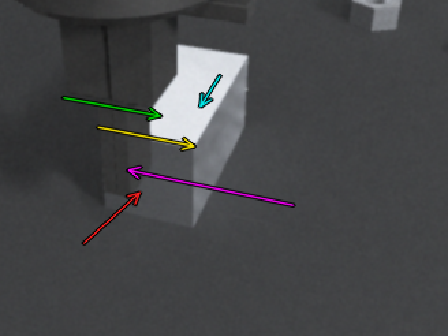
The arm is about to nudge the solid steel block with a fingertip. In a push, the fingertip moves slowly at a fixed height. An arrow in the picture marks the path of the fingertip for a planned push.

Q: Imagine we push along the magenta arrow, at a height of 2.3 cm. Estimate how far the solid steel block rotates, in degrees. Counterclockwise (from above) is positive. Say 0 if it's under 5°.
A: -33

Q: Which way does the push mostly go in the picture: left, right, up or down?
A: left

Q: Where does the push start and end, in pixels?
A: From [293, 205] to [128, 170]
